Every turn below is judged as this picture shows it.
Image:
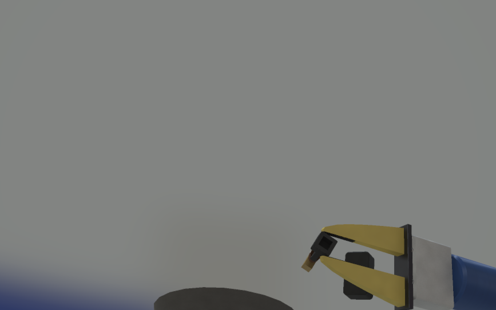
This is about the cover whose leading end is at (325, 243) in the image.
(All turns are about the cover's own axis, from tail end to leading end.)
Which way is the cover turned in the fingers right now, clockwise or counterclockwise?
Clockwise

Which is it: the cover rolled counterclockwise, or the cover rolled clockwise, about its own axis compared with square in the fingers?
Clockwise
